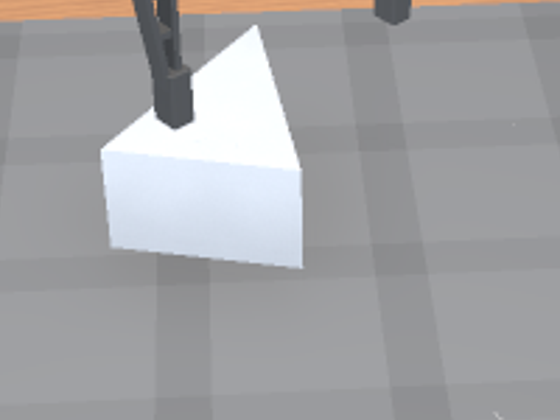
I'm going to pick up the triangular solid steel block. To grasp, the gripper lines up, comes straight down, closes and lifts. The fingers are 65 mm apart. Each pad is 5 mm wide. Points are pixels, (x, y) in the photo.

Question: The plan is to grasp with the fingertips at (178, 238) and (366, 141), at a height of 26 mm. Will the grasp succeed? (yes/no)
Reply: no
